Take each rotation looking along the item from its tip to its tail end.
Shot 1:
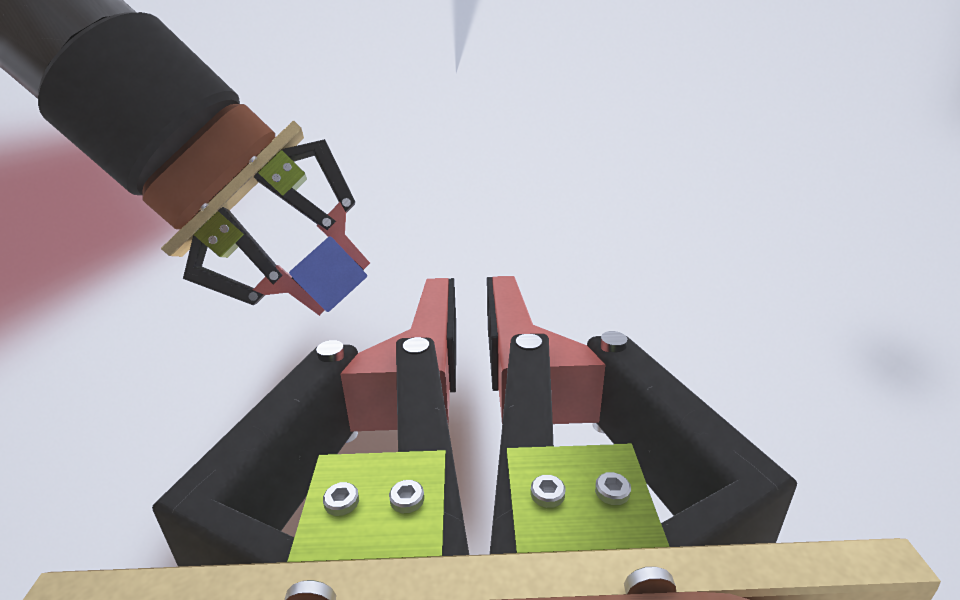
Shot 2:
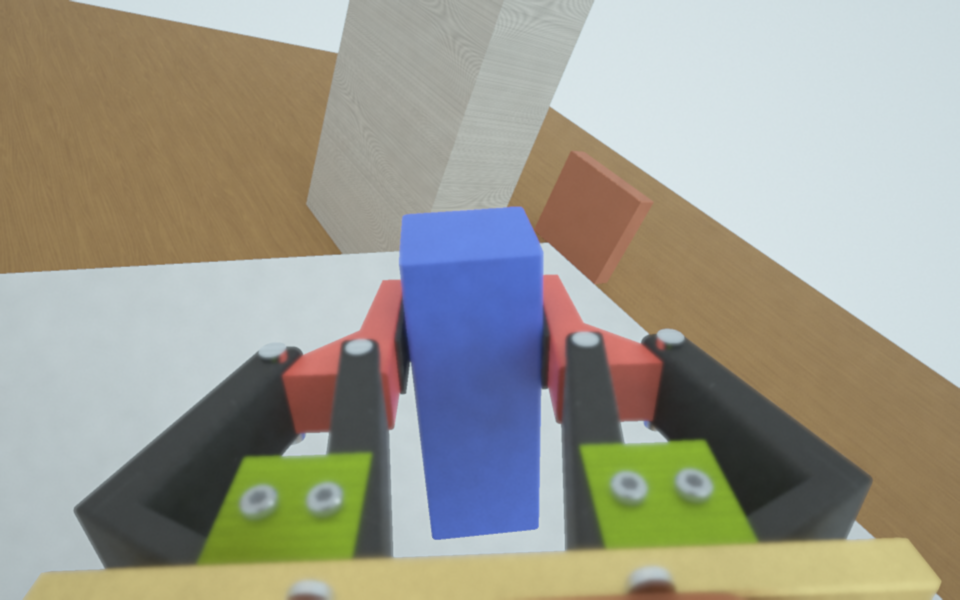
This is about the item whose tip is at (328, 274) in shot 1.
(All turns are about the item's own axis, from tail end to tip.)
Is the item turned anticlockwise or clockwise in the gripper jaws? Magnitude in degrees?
clockwise, 4°
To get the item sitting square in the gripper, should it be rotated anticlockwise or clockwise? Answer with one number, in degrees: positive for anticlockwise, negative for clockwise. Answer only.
4
